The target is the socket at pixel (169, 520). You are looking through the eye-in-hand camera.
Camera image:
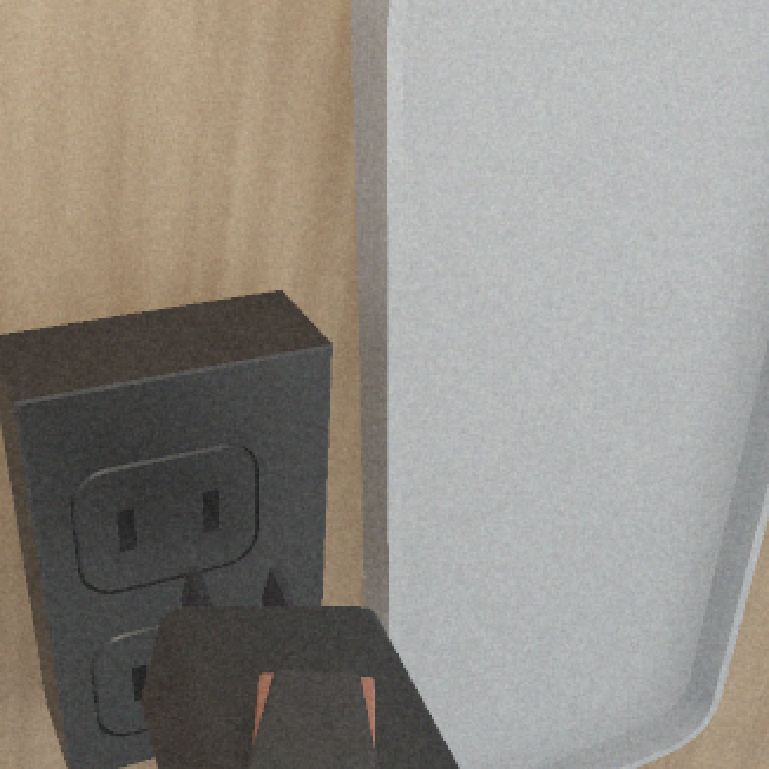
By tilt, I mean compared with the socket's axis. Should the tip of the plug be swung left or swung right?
It should be swung left.
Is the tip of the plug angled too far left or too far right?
Too far right
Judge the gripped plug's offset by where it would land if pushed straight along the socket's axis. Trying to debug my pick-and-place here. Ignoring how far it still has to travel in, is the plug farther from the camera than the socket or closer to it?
Farther
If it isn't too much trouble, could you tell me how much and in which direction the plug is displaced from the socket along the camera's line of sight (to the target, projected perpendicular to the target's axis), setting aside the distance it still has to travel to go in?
11.4 mm away from the camera
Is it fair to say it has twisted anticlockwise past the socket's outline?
No
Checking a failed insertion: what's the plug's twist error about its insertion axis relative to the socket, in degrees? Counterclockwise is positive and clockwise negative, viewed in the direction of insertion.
-14°
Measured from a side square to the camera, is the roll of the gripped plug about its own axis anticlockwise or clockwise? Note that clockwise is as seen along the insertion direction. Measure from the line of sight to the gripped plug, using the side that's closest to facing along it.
Clockwise
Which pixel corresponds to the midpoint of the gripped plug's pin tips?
(229, 582)
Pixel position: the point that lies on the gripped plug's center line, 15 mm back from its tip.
(256, 649)
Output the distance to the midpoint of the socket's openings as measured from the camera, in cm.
16.2 cm
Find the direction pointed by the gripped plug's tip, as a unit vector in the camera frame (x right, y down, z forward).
[-0.31, -0.56, 0.76]
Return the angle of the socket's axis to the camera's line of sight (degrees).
39°
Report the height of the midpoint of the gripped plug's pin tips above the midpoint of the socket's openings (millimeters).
5.5 mm
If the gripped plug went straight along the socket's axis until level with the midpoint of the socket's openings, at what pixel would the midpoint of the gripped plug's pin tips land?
(217, 560)
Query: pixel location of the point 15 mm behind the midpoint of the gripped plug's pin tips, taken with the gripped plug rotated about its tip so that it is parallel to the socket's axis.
(266, 646)
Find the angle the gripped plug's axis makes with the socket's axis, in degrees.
6°
